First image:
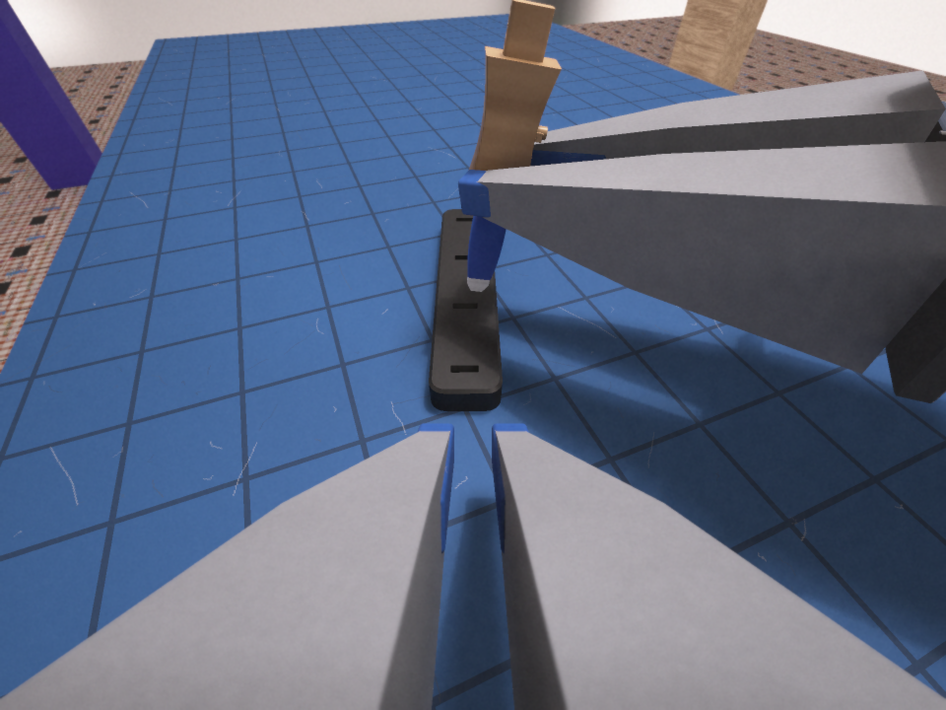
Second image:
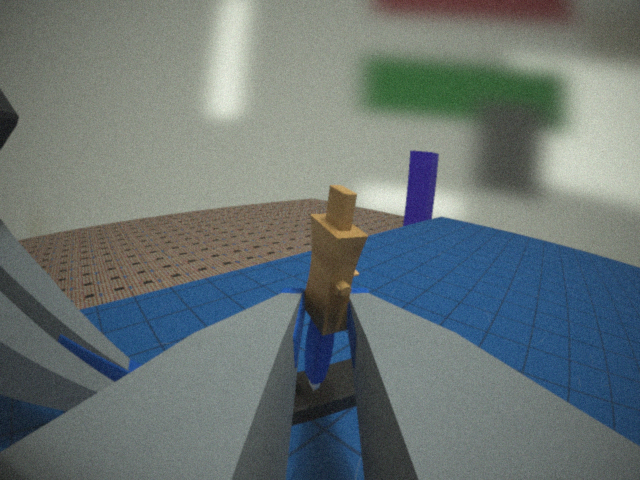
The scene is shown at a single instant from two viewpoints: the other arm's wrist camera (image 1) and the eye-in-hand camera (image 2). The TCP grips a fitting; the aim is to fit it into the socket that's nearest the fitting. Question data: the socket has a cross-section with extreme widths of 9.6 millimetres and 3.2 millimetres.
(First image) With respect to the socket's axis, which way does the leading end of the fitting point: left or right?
Left
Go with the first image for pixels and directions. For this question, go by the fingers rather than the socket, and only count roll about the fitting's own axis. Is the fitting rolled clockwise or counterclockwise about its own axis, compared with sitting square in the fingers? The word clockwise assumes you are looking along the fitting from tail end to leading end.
Counterclockwise
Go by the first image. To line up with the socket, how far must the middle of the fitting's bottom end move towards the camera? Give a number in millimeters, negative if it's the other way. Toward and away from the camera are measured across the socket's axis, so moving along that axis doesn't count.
5.2
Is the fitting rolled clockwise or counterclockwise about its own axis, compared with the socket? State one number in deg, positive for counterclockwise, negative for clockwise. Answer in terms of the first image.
0
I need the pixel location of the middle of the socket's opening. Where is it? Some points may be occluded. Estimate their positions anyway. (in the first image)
(465, 305)
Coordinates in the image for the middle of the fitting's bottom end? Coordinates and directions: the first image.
(476, 290)
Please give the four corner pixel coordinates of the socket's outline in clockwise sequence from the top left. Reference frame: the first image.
(452, 303), (477, 303), (477, 308), (452, 308)
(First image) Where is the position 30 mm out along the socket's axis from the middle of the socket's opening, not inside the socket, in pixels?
(464, 236)
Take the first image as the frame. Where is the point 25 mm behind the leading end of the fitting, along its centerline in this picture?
(487, 233)
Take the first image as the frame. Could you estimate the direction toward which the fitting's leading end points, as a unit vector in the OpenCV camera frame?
[-0.15, 0.68, 0.72]
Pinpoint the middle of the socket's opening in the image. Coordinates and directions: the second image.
(297, 388)
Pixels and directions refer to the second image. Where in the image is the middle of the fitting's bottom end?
(312, 386)
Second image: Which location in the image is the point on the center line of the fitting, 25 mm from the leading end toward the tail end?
(318, 348)
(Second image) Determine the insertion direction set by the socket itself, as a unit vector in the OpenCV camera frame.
[-0.06, 0.96, 0.28]
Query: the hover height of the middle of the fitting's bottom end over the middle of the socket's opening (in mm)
3.4
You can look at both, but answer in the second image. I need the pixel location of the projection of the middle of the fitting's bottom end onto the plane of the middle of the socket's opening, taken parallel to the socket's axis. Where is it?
(312, 391)
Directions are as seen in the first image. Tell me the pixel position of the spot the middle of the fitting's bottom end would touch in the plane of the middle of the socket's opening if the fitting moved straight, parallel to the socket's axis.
(476, 297)
